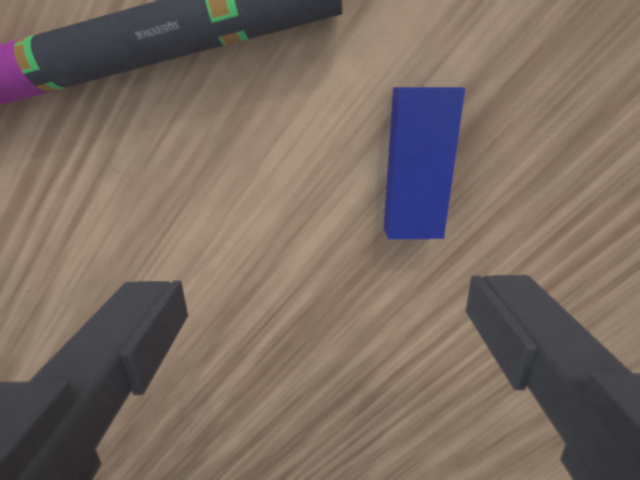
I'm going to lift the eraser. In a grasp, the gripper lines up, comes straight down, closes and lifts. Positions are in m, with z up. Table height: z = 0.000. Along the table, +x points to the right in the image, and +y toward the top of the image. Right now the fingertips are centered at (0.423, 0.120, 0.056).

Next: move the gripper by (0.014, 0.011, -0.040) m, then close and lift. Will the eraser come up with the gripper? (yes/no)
no

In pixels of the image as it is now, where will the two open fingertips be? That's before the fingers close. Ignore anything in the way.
(257, 209) and (469, 205)

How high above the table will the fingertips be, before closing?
0.016 m

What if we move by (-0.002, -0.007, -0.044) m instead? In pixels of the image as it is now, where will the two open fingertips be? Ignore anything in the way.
(223, 250) and (418, 247)

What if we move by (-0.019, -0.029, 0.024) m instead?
(88, 454) and (402, 450)

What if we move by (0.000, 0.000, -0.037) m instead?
(221, 241) and (429, 237)

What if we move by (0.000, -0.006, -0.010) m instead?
(200, 295) and (451, 291)

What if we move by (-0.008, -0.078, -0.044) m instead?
(225, 389) and (387, 387)

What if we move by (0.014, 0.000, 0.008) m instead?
(230, 316) and (537, 311)
